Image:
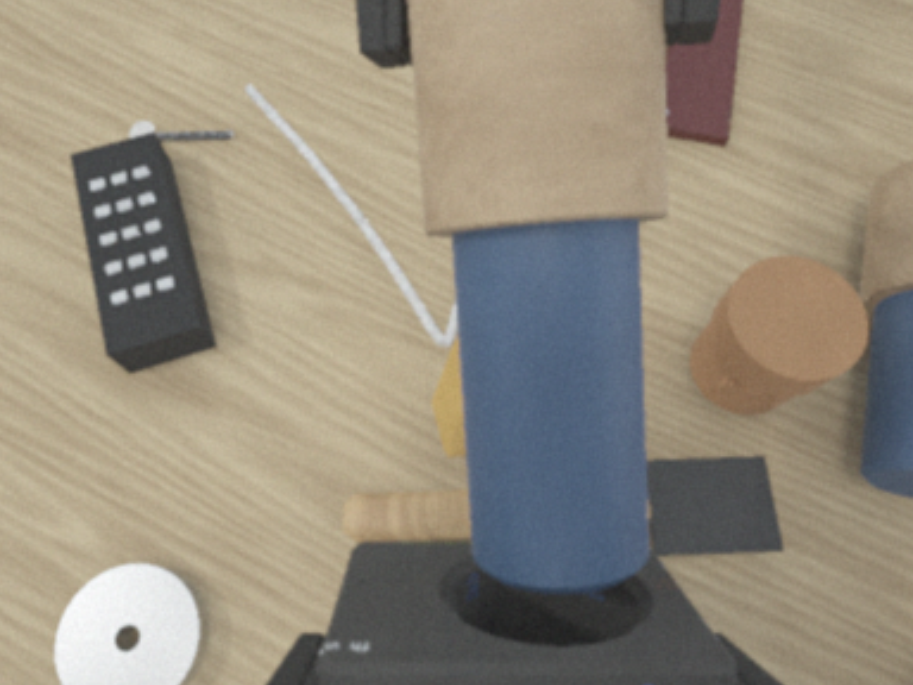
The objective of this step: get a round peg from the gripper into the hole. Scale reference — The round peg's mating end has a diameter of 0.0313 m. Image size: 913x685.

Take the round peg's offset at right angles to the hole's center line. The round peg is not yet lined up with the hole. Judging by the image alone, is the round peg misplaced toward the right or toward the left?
Toward the right
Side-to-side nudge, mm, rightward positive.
-2.7 mm
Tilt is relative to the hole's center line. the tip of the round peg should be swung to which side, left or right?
left
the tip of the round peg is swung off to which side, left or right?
right
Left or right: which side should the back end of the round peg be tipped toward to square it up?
Right
